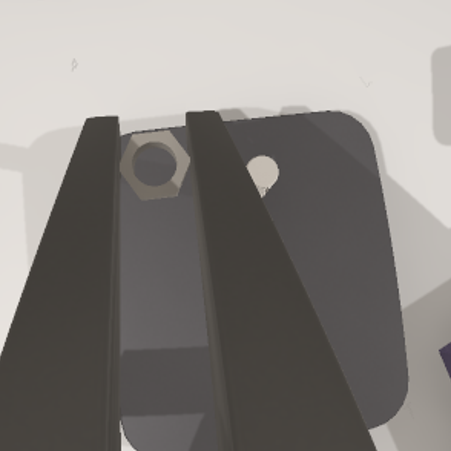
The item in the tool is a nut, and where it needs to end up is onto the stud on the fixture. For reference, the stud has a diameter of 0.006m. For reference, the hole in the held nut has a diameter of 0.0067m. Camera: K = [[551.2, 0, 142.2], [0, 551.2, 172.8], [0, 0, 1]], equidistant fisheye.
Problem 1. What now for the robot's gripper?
Swing the nut's top 6° toward the top of the picture, pivoting on its bottom. Move the nut 18.6 mm to the right and 1.5 mm toward the top of the picture. Then push it straight on.
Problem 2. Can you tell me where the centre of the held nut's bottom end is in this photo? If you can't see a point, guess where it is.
(155, 168)
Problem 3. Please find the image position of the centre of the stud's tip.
(262, 171)
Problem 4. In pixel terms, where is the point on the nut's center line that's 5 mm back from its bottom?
(154, 163)
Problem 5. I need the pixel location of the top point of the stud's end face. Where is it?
(261, 155)
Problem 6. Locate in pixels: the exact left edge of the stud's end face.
(246, 171)
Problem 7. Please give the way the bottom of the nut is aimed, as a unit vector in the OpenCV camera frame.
[0.06, 0.13, 0.99]
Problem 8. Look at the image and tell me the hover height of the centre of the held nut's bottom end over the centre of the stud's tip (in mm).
8.8
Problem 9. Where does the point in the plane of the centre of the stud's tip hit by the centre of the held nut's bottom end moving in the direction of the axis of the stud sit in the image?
(156, 180)
